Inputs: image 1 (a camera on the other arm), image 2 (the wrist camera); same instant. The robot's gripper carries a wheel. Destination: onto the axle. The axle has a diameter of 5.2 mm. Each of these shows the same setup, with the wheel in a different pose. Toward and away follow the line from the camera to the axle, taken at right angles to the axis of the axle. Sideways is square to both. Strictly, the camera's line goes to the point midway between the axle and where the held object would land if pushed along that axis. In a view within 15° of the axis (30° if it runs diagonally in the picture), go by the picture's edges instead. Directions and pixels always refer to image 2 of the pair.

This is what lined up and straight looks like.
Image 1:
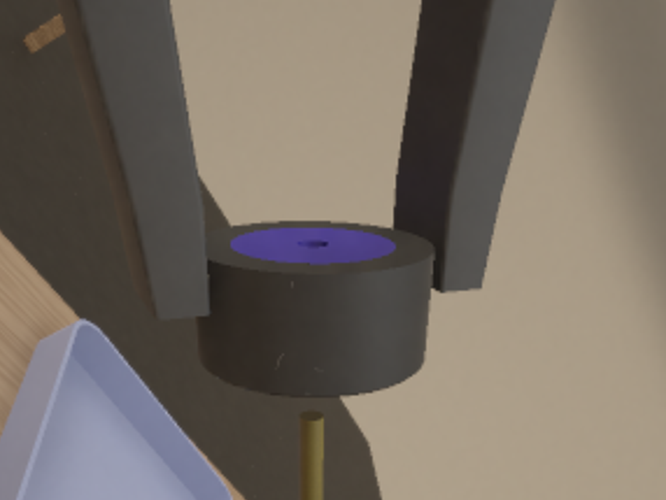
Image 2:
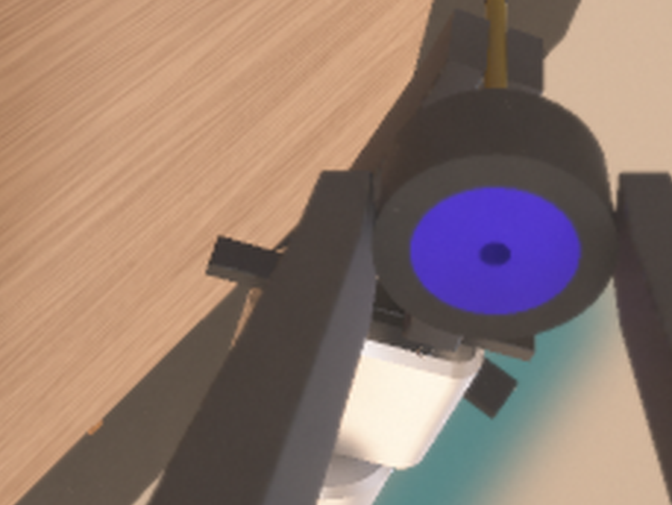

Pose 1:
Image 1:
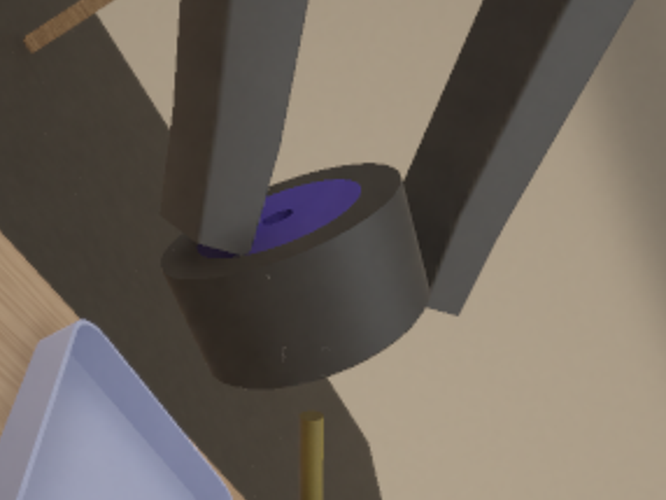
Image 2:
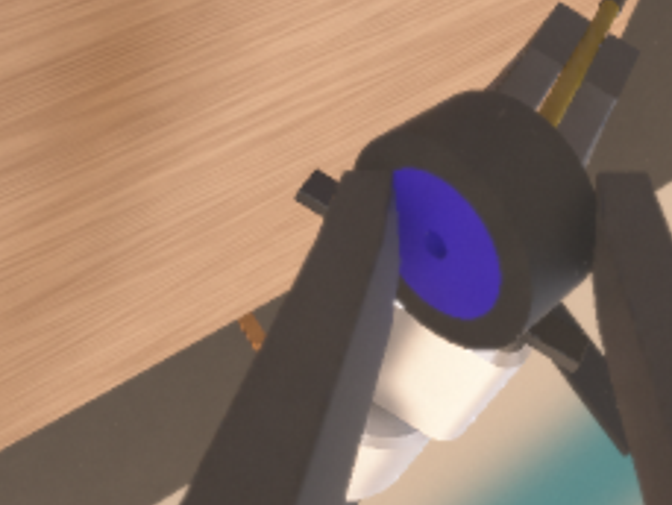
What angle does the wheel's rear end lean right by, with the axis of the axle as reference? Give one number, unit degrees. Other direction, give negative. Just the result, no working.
-20

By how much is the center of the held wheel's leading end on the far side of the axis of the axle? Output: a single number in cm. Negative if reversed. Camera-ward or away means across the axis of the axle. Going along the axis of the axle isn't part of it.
+0.23
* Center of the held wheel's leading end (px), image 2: (509,193)

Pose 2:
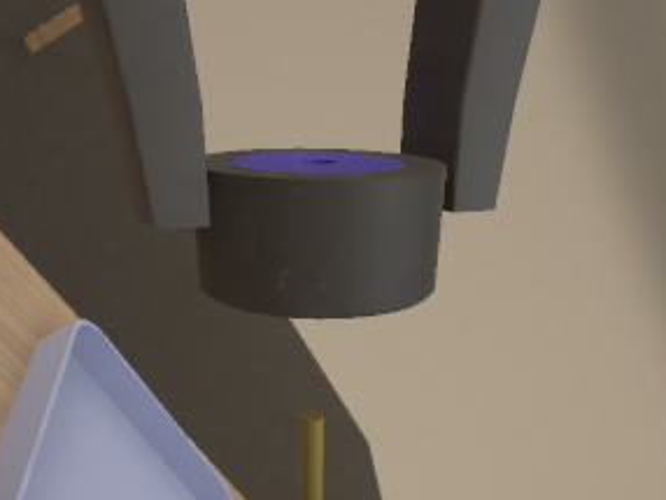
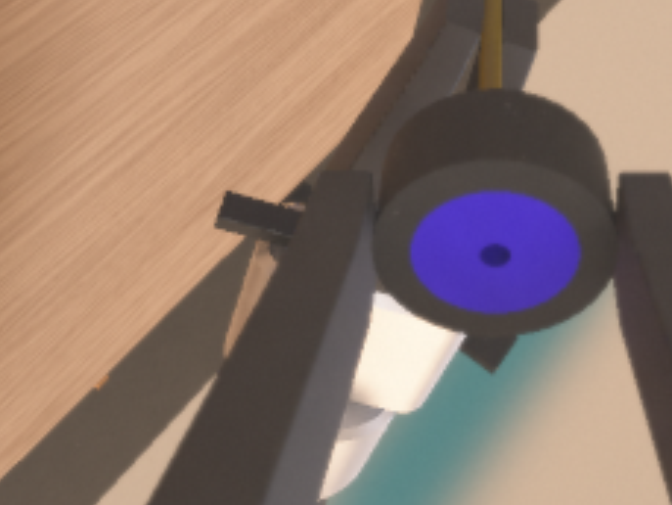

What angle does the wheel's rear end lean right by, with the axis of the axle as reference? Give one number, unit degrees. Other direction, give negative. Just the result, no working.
0

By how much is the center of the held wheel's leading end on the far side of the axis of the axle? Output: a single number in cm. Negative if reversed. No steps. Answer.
-0.03

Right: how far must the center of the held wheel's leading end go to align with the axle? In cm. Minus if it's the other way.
-0.11
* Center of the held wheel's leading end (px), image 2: (495,178)

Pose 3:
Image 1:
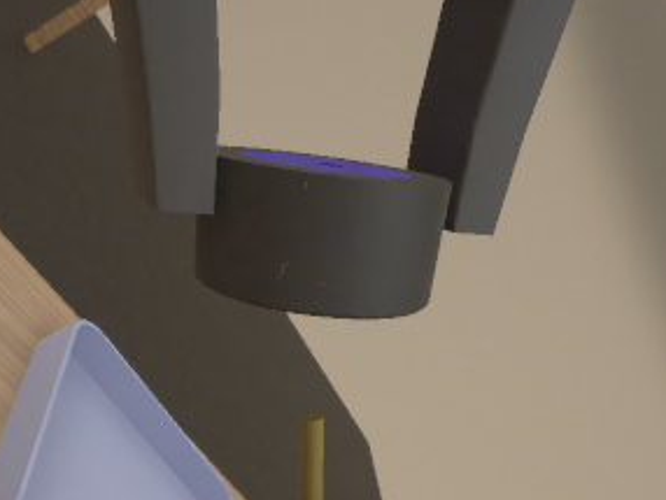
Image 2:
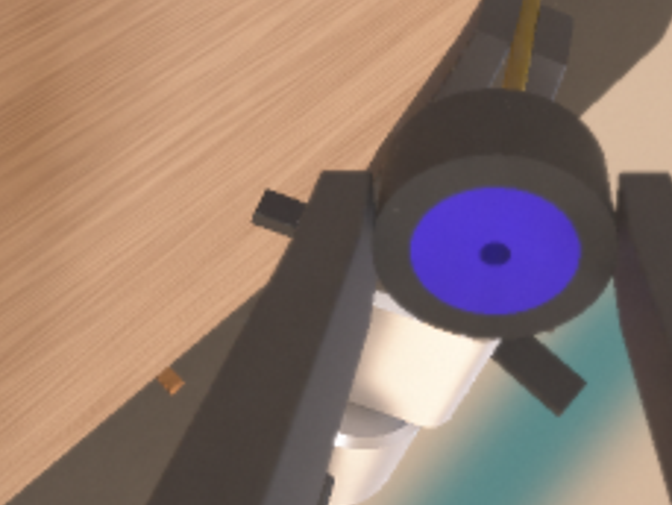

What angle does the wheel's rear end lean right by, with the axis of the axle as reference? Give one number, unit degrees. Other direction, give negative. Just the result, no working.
+7

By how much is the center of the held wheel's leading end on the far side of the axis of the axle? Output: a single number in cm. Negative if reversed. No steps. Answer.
-0.02
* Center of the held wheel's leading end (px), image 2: (495,181)

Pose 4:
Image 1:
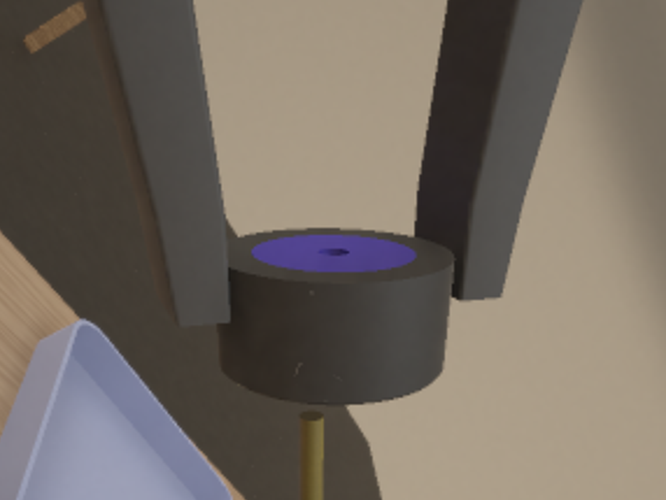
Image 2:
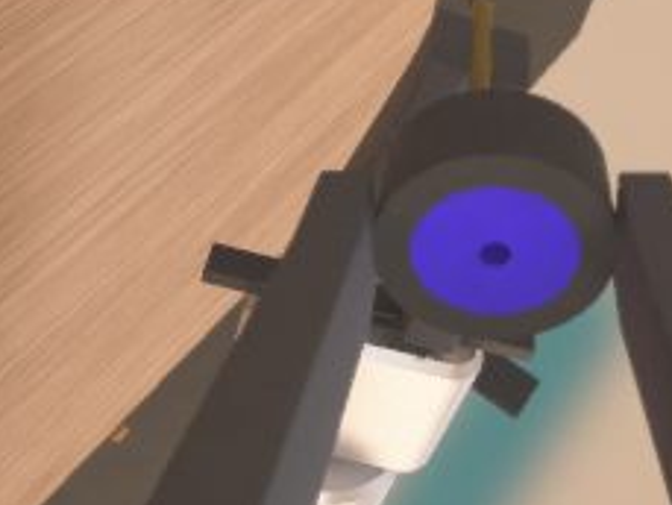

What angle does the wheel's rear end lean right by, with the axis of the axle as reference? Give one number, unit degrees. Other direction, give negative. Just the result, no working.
0

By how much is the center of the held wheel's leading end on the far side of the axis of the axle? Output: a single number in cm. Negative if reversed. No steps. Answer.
+0.10

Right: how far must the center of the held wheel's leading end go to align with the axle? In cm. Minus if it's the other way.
-0.38
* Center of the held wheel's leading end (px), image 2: (495,180)

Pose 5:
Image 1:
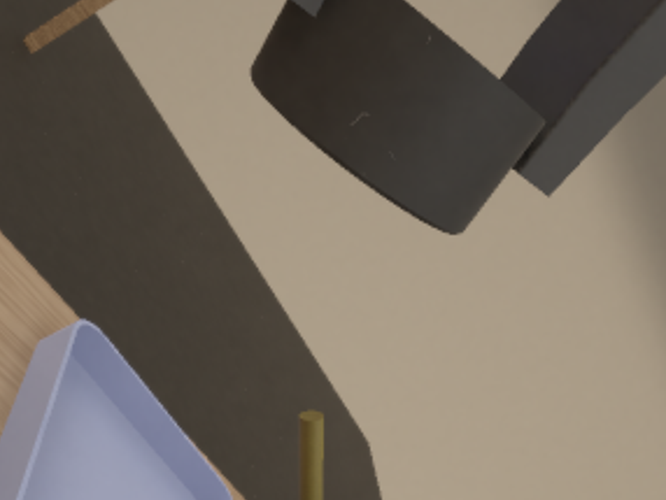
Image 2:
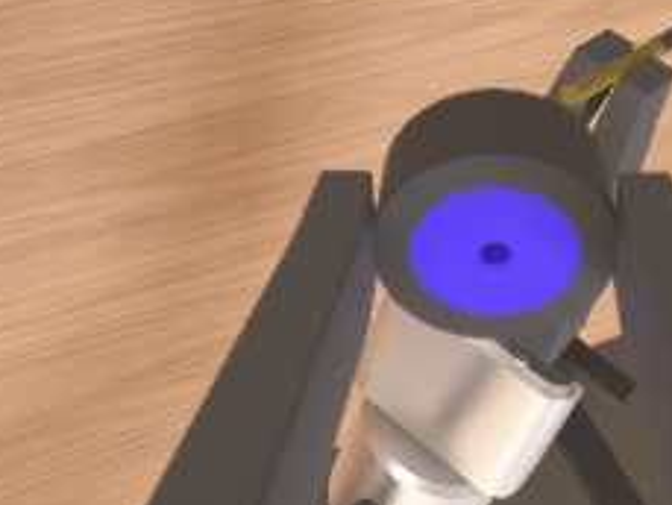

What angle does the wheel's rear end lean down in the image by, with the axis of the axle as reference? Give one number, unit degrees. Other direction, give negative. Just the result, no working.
+31

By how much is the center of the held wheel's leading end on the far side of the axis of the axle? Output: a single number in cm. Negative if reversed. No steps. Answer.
-0.24

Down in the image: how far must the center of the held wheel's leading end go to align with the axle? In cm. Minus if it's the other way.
-0.77
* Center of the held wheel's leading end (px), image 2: (495,181)
